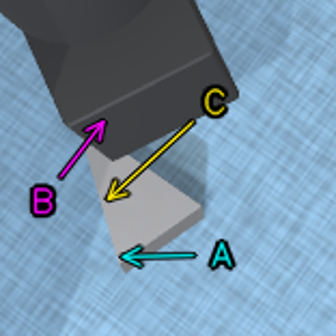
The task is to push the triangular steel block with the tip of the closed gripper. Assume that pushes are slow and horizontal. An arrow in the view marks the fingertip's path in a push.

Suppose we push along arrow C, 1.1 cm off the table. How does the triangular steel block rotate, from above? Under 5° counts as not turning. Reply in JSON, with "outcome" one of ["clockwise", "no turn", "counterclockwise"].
{"outcome": "counterclockwise"}
